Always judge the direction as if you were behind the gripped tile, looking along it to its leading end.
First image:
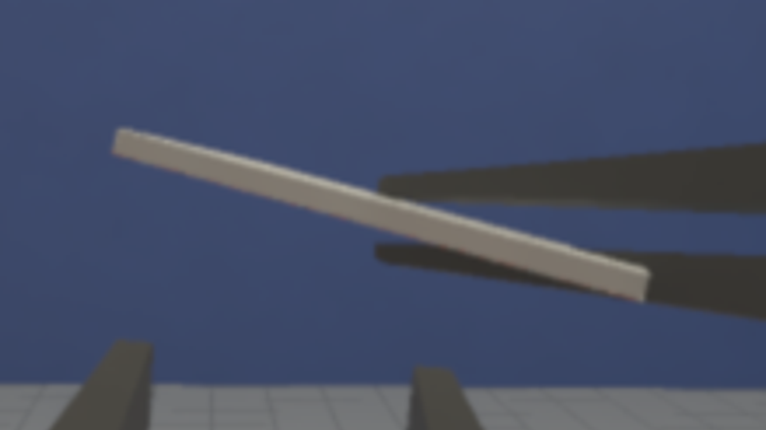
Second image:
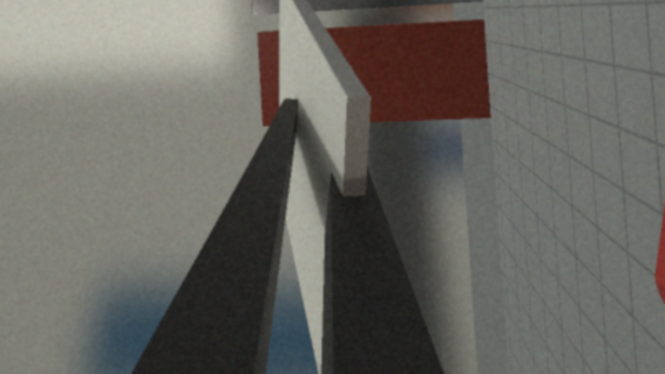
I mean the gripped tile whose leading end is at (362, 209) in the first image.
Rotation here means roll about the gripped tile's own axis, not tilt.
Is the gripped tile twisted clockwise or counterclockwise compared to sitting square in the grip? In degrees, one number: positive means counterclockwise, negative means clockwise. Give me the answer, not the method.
+14
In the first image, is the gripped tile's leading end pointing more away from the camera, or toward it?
toward
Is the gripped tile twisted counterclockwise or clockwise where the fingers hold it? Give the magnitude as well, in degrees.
counterclockwise, 14°
